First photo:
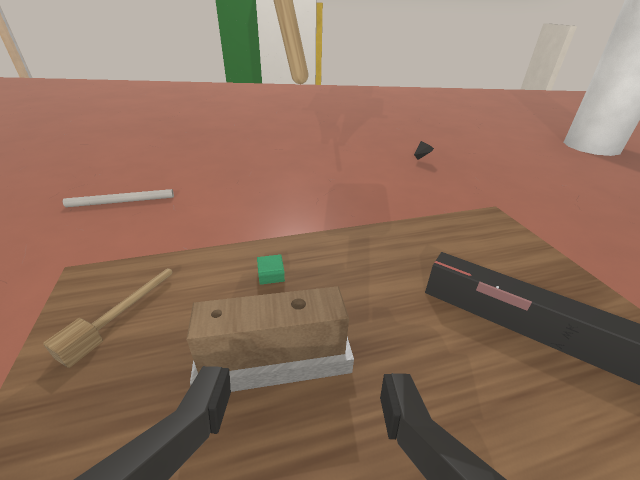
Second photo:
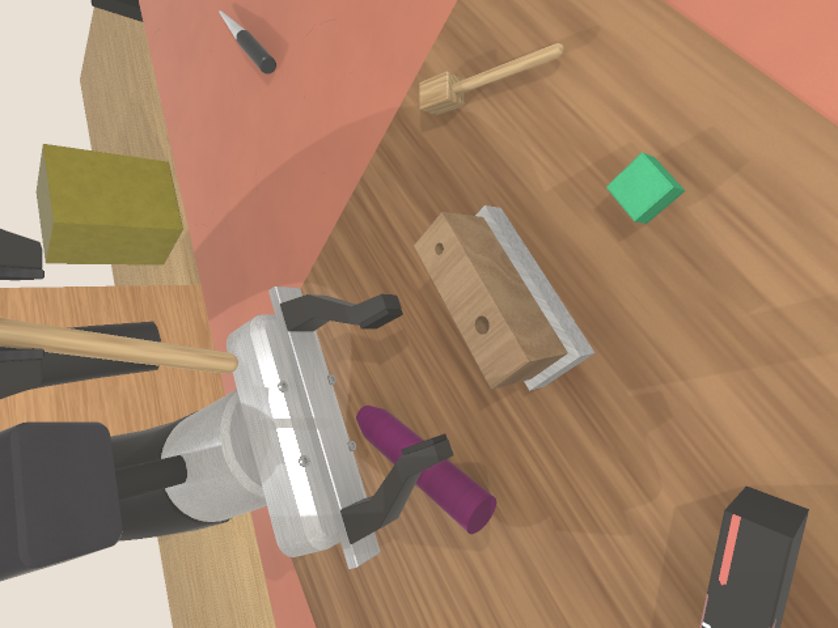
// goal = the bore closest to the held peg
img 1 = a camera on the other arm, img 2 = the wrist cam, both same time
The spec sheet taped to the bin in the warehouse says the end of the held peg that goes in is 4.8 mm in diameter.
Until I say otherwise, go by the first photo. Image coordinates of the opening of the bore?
[298, 303]

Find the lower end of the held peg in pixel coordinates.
[301, 83]

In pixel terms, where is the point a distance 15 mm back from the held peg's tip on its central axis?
[287, 21]

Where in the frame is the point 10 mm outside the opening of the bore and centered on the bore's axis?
[298, 287]

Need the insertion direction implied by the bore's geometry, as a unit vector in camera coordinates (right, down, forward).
[-0.02, 0.81, 0.58]

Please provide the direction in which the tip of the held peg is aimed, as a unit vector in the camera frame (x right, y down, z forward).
[0.22, 0.85, 0.49]

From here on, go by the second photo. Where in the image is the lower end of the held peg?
[237, 364]

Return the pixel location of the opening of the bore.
[482, 325]

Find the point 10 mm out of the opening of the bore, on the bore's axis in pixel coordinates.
[463, 327]

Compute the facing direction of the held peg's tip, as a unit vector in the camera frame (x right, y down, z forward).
[0.71, 0.20, 0.67]

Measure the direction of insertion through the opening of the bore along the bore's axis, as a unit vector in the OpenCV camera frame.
[0.73, -0.06, 0.69]

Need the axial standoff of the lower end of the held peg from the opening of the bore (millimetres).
89.7 mm

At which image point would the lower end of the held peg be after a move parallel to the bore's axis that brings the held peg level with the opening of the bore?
[483, 332]

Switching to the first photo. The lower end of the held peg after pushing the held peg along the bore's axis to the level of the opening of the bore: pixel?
[304, 304]

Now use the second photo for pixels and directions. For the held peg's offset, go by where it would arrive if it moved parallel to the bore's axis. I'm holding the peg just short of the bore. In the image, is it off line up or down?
down
